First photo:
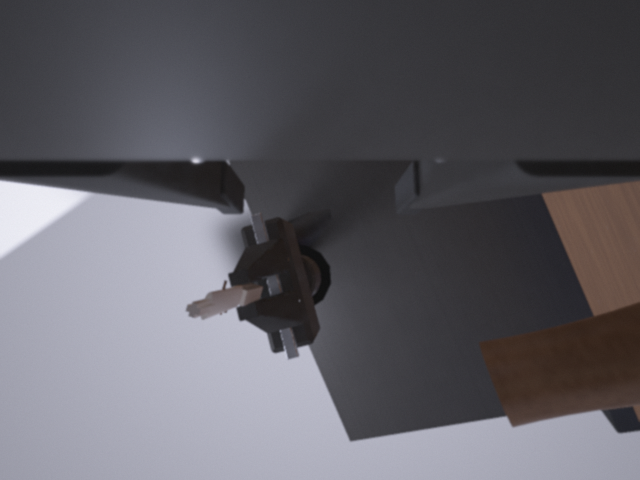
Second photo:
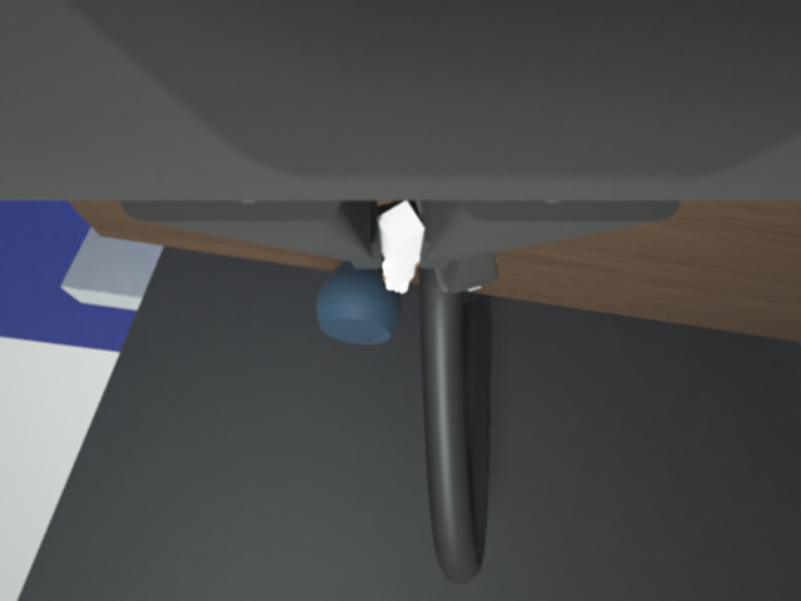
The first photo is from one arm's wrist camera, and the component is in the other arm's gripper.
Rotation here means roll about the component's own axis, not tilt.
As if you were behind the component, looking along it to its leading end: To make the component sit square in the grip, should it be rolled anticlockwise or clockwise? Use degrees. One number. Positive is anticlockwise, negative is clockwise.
-31
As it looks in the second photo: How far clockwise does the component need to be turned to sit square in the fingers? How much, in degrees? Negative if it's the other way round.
31
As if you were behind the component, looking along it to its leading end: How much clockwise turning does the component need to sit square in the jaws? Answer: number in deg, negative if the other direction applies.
31
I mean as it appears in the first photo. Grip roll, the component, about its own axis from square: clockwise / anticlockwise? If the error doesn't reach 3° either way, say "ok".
clockwise
